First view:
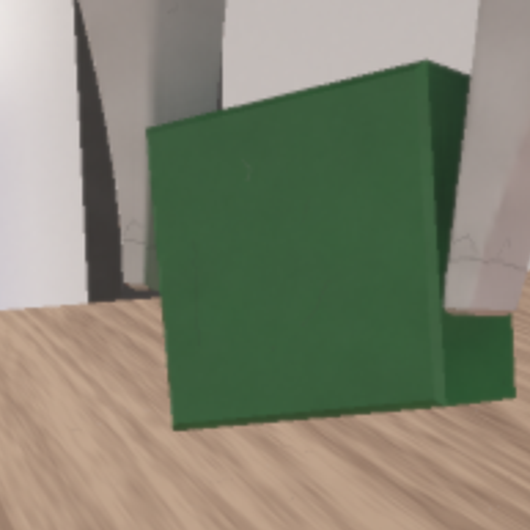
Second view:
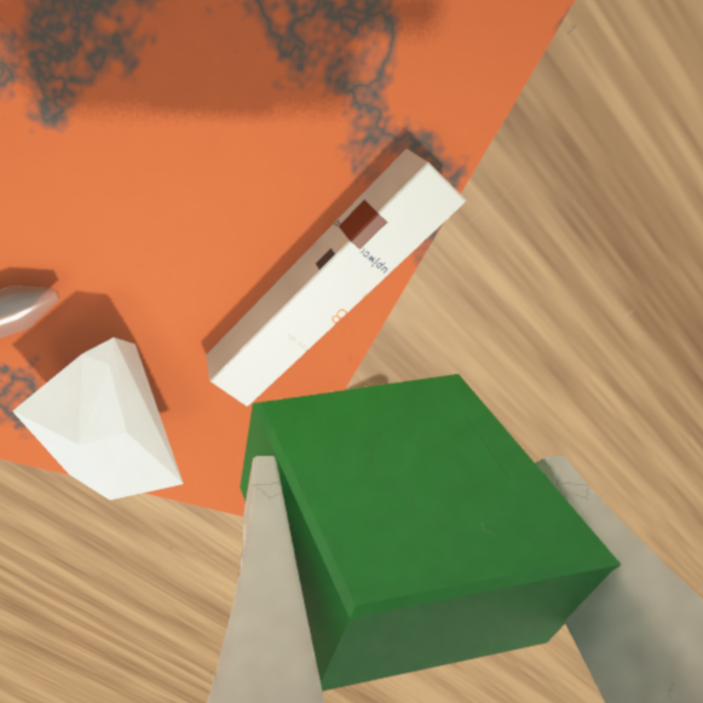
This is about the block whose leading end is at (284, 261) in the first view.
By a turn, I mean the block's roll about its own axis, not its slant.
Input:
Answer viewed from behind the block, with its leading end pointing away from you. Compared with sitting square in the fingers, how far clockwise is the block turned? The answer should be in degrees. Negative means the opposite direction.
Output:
11.0

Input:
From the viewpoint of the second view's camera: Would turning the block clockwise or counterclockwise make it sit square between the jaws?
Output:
clockwise

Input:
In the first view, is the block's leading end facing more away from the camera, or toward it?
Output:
toward
